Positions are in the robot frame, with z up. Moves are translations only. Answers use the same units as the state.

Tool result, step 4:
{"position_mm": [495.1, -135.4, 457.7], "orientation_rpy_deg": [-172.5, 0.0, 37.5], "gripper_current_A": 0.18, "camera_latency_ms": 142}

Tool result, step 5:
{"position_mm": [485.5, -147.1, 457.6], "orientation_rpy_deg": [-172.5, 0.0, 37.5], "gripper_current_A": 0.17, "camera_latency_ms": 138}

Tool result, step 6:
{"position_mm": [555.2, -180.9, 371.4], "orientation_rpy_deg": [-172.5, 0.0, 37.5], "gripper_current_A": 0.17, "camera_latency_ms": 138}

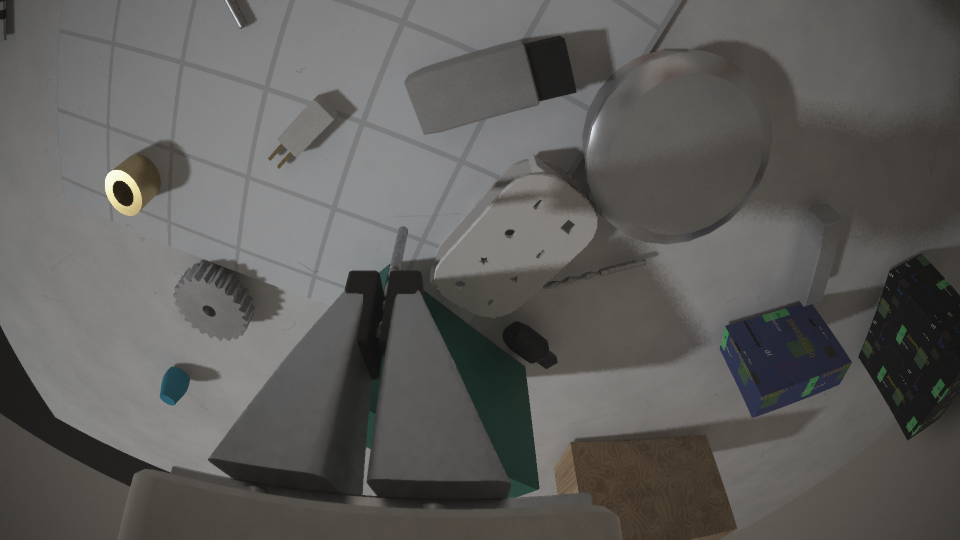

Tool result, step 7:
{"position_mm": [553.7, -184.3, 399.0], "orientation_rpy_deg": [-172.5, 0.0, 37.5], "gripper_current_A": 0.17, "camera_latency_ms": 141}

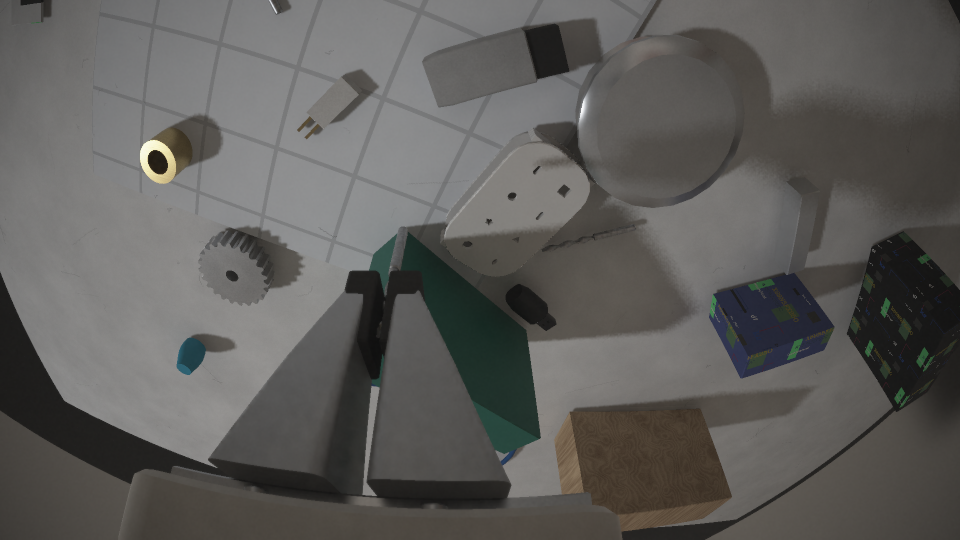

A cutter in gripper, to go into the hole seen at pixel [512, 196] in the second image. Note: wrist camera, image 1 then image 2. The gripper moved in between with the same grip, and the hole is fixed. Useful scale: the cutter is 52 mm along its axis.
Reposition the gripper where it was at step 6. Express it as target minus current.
[1.5, 3.4, -27.6]
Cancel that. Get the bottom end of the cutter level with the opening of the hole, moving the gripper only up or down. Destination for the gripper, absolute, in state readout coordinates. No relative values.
[553.7, -184.3, 359.3]
